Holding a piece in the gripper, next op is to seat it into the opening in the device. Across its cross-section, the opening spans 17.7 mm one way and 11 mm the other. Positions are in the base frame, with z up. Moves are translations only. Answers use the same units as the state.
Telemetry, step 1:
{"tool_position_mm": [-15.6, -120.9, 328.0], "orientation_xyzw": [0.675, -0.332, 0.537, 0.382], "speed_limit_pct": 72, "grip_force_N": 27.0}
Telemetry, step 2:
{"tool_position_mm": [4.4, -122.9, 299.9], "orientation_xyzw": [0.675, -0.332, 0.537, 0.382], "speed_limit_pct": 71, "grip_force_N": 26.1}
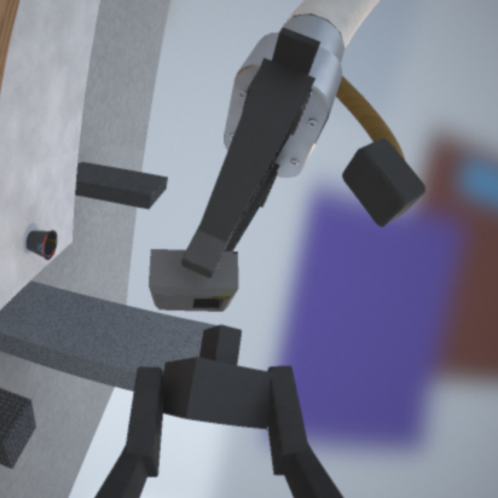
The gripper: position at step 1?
[-15.6, -120.9, 328.0]
